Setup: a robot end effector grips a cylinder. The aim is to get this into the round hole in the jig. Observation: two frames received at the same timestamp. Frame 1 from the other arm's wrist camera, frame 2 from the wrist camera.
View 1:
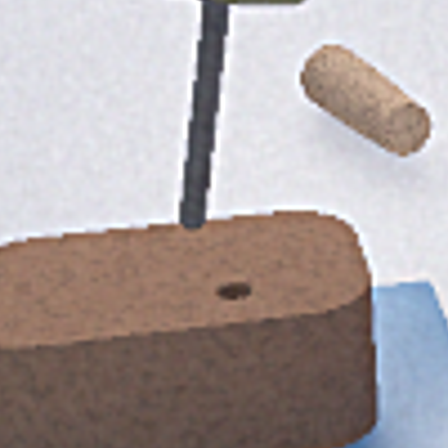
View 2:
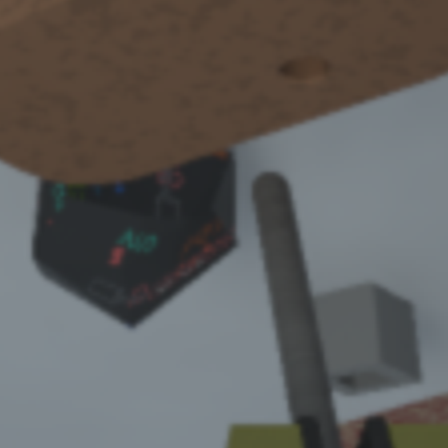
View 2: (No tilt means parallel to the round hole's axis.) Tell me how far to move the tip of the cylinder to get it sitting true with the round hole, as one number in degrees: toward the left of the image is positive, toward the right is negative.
-5°
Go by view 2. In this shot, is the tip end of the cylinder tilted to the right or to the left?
It's tilted to the left.
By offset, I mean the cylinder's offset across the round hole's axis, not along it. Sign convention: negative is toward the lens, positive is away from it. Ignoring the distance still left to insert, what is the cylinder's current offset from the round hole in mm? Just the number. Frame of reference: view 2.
3
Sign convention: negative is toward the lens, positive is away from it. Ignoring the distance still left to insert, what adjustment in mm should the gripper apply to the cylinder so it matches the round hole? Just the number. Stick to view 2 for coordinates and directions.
-3
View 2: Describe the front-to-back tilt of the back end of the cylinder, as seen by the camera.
Leaning toward the camera
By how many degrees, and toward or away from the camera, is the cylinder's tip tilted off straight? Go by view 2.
16 degrees, away from the camera.
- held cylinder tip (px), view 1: (190, 230)
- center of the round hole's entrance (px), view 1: (234, 290)
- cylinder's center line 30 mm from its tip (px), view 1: (212, 38)
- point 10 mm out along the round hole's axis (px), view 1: (229, 233)
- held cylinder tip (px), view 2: (268, 176)
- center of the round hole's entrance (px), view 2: (305, 70)
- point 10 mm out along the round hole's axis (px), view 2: (312, 150)
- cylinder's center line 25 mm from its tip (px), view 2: (303, 365)
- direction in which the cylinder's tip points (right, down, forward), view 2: [0.00, -0.70, 0.71]
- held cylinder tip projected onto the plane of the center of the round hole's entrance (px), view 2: (262, 87)
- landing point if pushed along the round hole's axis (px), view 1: (197, 295)
